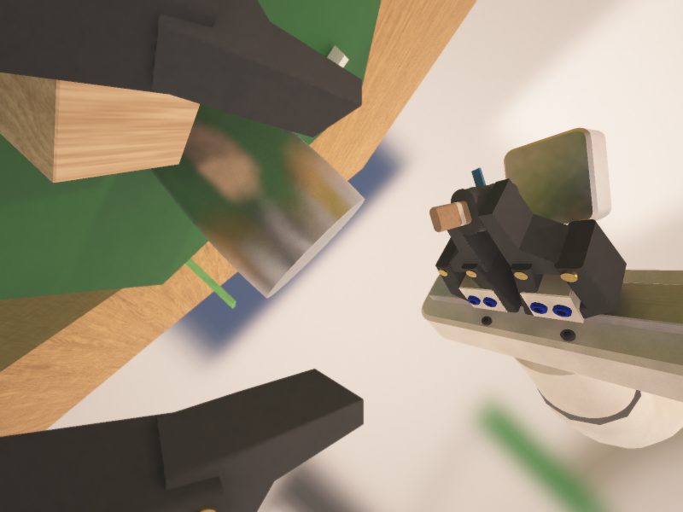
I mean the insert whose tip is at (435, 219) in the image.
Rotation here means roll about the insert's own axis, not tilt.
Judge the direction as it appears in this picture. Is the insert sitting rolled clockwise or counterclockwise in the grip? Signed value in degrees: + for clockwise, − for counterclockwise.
-9
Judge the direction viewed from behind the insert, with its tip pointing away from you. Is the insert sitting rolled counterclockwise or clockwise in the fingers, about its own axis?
Clockwise
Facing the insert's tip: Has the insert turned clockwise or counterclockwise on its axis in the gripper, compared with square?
Counterclockwise
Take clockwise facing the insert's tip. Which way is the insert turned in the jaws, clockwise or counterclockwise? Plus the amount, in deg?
Counterclockwise, 9°
